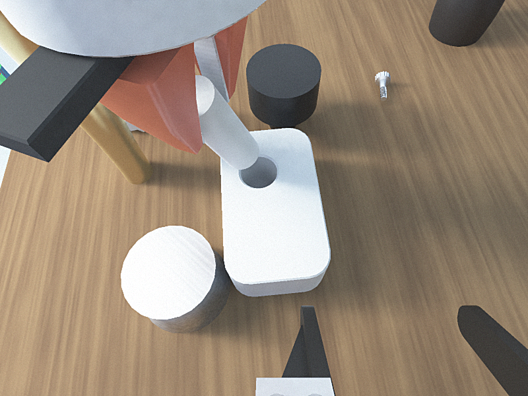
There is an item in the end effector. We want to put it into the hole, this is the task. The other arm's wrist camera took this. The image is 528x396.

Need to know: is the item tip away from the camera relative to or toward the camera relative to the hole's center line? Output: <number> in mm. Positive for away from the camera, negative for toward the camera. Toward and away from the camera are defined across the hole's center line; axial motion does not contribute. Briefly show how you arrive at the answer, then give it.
Leading end at (242, 153), hole at (258, 171)
Gap along the axis ≈ 9.6 mm
Pushed straight in, it lands at (244, 164)
Its miss has a component of 8.6 px away from the camera
Scale that way ≈ 1.75 px/mm
Offset = 8.6 / 1.75 = 4.9 mm
Final answer: 4.9
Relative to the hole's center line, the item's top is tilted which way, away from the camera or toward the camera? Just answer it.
toward
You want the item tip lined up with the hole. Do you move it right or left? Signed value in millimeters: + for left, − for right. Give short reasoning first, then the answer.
Leading end at (242, 153), hole at (258, 171)
Gap along the axis ≈ 9.6 mm
Pushed straight in, it lands at (244, 164)
Its miss has a component of 13.1 px left
Scale that way ≈ 2.05 px/mm
Offset = 13.1 / 2.05 = 6.4 mm
Final answer: -6.4
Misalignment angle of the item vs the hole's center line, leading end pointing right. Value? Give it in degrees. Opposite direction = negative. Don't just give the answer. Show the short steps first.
Leading end at (242, 153)
30 mm back along its center line: (216, 124)
If it were straight, that would be at (235, 109)
The difference has a component of 21.2 px left
At about 2.59 px/mm, that's 21.2 / 2.59 = 8.2 mm
Its top leans asin(8.2 / 30) = 16° that way, so its leading end points right
Final answer: 16
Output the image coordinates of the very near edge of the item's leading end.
(245, 167)
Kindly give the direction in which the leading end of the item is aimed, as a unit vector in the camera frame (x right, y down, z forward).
[0.29, 0.25, 0.93]
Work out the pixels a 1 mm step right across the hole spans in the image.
2.1
